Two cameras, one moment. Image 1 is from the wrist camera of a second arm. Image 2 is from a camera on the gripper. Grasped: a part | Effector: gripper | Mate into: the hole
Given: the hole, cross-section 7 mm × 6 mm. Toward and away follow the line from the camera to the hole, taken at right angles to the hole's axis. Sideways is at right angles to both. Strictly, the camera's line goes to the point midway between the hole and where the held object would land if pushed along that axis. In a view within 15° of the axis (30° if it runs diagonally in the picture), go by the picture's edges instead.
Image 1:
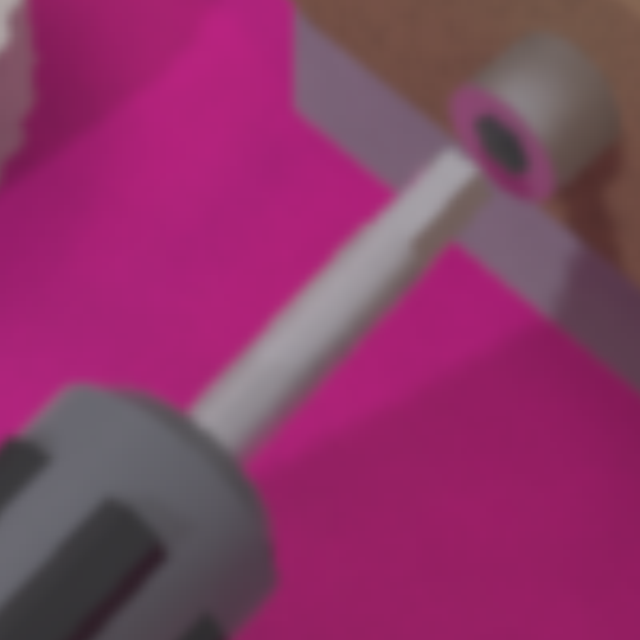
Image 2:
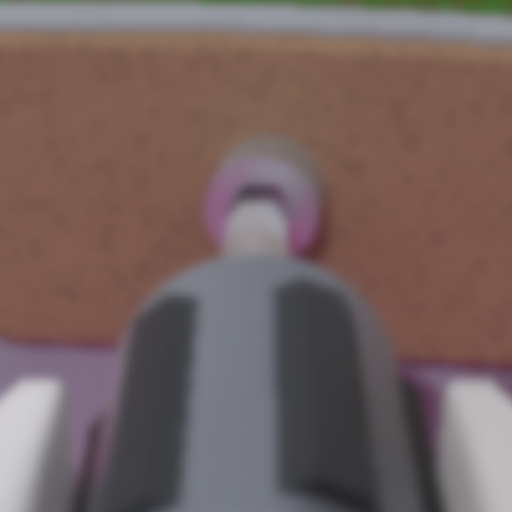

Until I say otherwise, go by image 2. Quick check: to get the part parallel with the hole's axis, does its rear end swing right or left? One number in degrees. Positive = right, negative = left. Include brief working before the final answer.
Tip at (256, 225)
50 mm back along its center line: (256, 454)
If it were straight, that would be at (173, 447)
The difference has a component of 79.4 px right
At about 13.83 px/mm, that's 79.4 / 13.83 = 5.7 mm
Its rear end leans asin(5.7 / 50) = 7° that way, so its tip points left
So: -7
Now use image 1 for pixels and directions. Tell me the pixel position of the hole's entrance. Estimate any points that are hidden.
(501, 144)
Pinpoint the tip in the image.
(465, 174)
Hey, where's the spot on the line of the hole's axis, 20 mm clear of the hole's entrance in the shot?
(333, 282)
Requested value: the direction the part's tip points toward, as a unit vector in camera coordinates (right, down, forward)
[0.63, -0.60, 0.49]
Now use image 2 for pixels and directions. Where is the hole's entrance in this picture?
(261, 211)
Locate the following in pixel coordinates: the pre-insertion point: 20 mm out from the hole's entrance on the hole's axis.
(236, 278)
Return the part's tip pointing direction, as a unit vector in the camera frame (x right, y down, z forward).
[0.00, -0.53, 0.85]
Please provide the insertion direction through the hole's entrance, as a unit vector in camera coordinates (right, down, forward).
[0.12, -0.52, 0.85]
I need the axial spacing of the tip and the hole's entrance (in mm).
4.5
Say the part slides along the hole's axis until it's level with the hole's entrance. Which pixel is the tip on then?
(261, 211)
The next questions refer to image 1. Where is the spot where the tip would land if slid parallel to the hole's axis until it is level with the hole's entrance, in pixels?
(501, 144)
